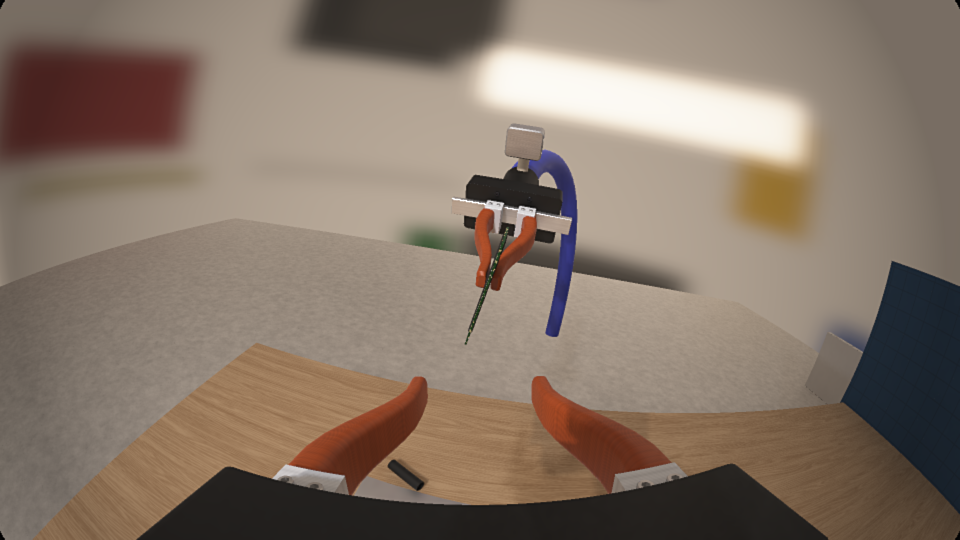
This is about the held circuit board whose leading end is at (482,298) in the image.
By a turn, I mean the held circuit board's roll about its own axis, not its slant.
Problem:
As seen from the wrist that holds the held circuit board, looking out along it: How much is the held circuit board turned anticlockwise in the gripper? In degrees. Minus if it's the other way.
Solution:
11
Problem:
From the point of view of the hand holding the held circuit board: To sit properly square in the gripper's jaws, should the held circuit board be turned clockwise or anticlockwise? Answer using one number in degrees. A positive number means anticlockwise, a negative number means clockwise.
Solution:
-11
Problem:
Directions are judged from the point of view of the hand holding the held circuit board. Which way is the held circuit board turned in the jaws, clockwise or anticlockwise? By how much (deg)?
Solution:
11° anticlockwise
